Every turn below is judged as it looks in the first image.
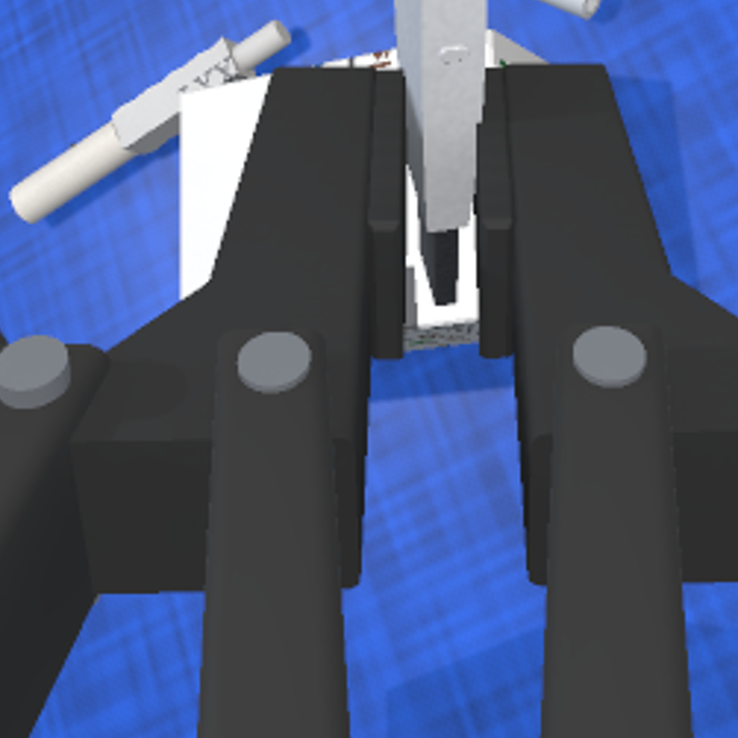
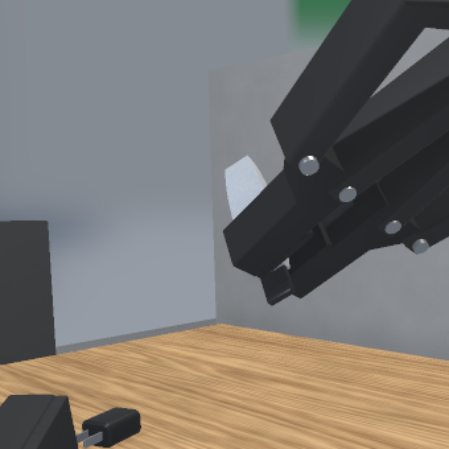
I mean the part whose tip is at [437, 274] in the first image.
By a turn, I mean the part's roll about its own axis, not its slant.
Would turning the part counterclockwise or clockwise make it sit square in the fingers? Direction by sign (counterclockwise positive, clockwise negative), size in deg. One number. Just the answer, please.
-11

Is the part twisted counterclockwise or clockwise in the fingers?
counterclockwise
